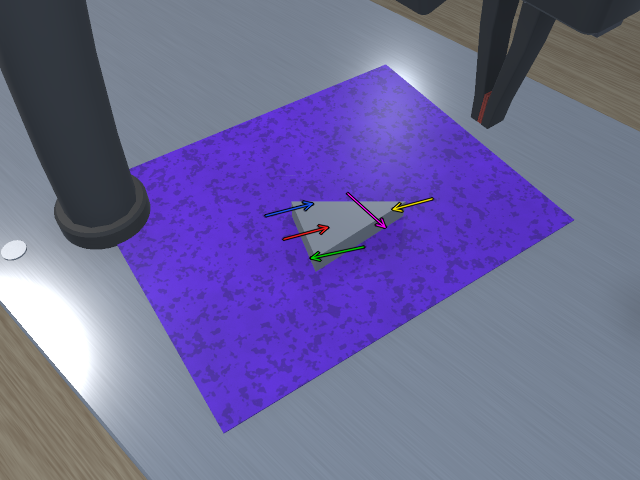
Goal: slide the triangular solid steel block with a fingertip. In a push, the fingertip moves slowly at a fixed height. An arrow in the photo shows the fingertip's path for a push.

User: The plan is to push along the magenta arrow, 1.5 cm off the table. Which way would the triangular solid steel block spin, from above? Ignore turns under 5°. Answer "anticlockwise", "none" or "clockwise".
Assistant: clockwise
